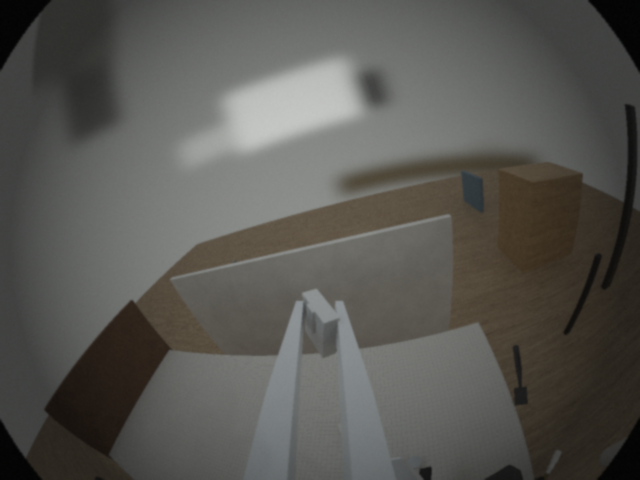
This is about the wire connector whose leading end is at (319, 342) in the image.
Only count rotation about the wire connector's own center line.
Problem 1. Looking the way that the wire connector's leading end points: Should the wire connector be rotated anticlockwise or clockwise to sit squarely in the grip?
Clockwise
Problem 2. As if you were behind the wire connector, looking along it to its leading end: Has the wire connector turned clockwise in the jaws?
No
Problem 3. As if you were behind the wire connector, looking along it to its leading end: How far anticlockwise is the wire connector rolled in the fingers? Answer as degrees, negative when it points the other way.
26
